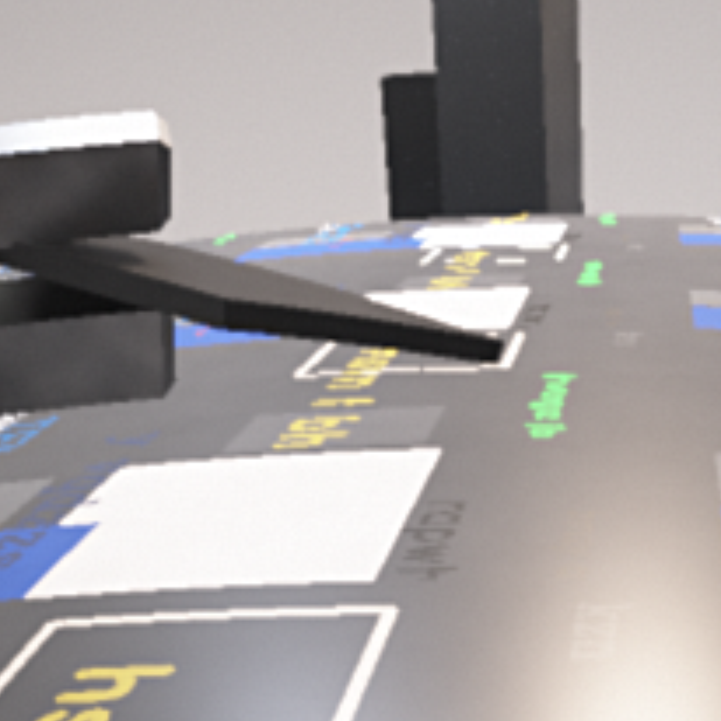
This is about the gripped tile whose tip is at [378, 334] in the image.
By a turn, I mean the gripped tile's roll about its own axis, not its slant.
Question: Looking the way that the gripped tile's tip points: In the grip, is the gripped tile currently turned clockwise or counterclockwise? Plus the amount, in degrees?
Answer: counterclockwise, 18°
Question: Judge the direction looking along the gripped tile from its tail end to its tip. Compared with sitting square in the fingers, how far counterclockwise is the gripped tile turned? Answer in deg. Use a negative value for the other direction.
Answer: 18
